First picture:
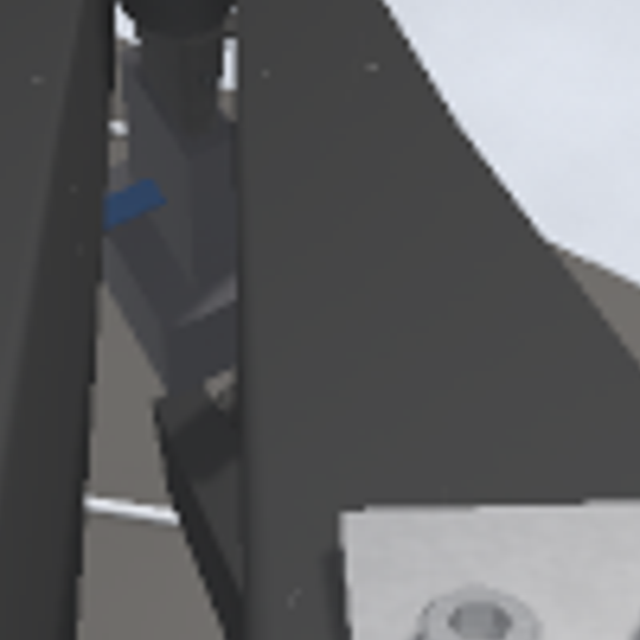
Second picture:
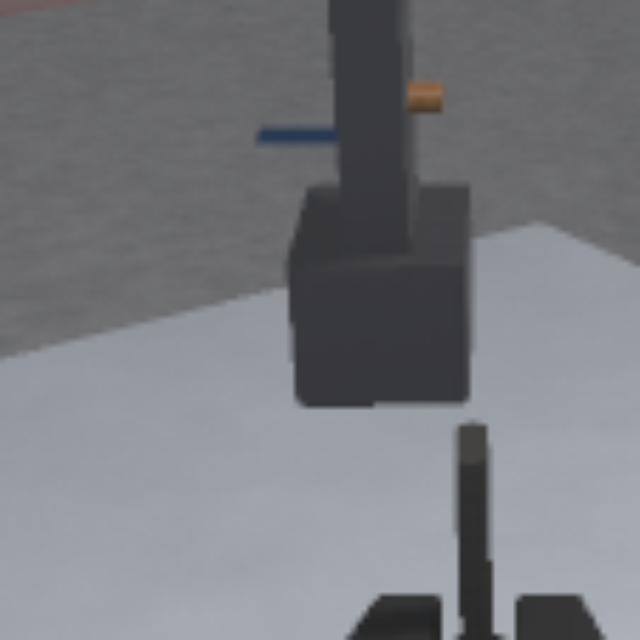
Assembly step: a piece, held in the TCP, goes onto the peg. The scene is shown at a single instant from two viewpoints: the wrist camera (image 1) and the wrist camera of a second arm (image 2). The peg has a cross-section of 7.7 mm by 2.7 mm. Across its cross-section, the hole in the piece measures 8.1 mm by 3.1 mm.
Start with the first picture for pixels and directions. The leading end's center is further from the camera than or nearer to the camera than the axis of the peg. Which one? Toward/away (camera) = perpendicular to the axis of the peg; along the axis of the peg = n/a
nearer
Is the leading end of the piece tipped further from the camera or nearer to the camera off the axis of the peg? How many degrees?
0 degrees
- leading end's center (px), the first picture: (190, 294)
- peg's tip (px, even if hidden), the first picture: (254, 313)
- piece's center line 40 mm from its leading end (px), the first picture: (175, 35)
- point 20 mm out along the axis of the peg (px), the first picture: (252, 198)
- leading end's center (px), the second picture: (389, 358)
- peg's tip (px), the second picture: (471, 443)
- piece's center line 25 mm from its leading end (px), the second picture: (374, 63)
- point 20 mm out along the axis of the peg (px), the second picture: (465, 220)
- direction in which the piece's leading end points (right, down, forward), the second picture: [0.01, 0.88, 0.47]
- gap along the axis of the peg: 8 mm
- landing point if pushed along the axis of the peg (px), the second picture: (393, 440)
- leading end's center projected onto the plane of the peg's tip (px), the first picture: (192, 336)
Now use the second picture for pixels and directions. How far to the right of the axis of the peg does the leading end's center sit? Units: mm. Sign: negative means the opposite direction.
-7
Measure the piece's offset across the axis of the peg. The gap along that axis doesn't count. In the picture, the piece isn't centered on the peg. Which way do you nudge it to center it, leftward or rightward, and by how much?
Rightward, 7 mm
